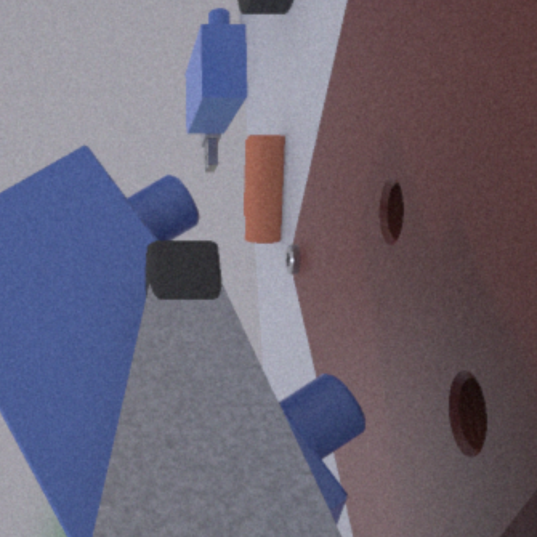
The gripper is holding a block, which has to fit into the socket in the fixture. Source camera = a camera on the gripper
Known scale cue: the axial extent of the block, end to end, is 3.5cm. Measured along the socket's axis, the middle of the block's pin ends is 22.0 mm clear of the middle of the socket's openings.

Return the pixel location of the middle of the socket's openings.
[424, 300]

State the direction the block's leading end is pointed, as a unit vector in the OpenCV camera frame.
[0.85, -0.51, 0.14]

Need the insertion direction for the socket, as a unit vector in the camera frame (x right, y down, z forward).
[1.00, -0.01, 0.04]

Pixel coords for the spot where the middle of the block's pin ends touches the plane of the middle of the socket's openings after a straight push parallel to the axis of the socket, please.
[430, 289]

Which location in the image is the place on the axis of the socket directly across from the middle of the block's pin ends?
[257, 303]

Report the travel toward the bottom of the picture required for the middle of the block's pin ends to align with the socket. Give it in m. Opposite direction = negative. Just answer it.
0.0015

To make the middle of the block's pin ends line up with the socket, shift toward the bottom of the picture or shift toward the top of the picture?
Down

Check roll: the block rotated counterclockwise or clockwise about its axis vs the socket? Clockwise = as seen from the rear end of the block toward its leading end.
Clockwise

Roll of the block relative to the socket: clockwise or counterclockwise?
Clockwise

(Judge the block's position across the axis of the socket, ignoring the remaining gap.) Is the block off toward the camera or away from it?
toward

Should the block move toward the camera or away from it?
away

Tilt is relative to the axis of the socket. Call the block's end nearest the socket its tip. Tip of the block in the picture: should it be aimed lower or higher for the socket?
lower

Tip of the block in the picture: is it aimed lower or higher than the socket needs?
higher

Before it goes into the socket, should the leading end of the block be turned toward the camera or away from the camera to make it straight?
toward

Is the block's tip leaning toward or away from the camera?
It's leaning away from the camera.
